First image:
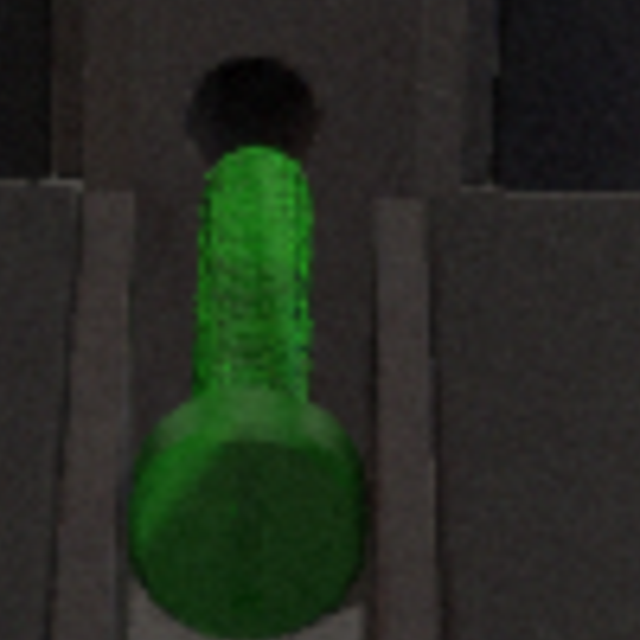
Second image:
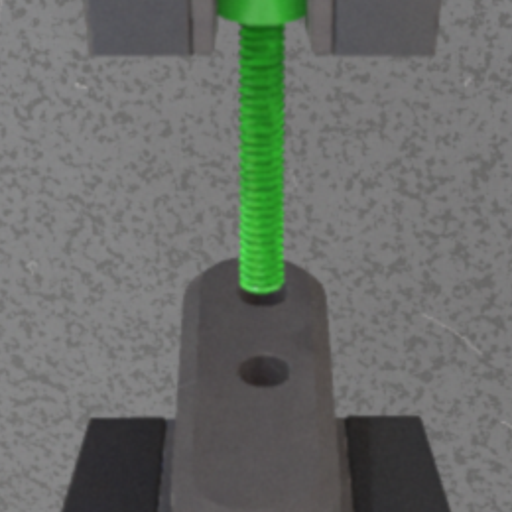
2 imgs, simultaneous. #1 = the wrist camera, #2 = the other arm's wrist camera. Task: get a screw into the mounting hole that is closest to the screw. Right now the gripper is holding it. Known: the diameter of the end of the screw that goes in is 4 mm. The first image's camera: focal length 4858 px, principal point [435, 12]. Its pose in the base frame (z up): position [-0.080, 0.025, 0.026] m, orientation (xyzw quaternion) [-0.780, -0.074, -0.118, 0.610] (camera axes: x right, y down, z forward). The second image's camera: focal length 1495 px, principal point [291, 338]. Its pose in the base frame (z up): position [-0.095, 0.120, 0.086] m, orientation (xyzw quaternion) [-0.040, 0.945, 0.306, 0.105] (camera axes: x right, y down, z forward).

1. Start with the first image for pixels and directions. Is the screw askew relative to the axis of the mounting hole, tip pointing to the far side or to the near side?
near side
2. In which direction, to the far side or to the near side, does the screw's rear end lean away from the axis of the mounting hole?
far side
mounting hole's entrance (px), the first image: [252, 120]
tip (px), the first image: [256, 195]
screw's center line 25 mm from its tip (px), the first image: [248, 497]
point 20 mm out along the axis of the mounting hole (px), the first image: [248, 273]
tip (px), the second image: [261, 283]
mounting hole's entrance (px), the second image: [264, 369]
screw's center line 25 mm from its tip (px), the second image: [261, 10]
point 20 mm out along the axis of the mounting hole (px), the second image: [264, 182]
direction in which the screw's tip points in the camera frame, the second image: [-0.01, 0.87, 0.50]
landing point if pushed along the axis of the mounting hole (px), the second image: [261, 367]
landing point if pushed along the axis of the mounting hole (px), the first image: [257, 126]
